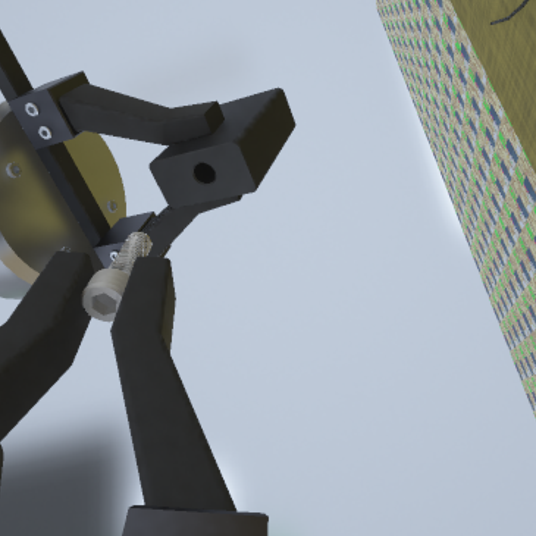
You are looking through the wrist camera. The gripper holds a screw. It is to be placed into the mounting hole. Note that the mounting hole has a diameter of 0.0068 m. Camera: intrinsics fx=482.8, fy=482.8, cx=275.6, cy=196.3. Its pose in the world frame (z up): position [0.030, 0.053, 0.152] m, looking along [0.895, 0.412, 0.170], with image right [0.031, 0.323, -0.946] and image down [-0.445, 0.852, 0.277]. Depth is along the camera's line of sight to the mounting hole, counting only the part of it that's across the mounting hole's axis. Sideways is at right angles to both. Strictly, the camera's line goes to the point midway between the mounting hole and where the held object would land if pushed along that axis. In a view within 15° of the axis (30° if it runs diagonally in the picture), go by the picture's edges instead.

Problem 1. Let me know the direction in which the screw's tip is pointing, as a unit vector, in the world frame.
[1.00, 0.04, 0.01]
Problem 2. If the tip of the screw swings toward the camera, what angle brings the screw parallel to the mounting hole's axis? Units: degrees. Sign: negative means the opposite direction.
14
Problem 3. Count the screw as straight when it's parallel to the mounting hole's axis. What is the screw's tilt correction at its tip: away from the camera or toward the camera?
The tip needs 14° toward the camera.
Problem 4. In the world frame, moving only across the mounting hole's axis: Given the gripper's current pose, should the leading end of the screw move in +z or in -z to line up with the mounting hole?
-z
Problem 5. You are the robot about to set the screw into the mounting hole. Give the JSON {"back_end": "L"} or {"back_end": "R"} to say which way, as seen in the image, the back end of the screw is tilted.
{"back_end": "R"}
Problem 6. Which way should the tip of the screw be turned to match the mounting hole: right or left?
Right
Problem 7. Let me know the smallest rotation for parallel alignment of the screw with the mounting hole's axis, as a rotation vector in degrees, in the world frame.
[-1, 15, -2]
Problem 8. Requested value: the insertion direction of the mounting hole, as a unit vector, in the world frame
[0.97, 0.00, -0.25]
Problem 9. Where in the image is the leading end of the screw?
[139, 242]
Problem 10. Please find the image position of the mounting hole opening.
[204, 174]
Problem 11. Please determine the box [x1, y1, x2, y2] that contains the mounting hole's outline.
[193, 163, 214, 184]
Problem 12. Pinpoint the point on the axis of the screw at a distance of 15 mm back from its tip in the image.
[119, 278]
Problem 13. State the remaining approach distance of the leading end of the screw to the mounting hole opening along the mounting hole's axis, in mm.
35.3 mm
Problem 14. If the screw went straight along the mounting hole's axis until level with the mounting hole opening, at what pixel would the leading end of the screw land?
[199, 173]
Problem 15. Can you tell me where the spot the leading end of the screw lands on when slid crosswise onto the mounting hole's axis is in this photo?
[145, 243]
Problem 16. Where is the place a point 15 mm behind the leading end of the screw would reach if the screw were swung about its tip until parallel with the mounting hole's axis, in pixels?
[104, 283]
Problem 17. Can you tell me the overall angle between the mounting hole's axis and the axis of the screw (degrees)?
15
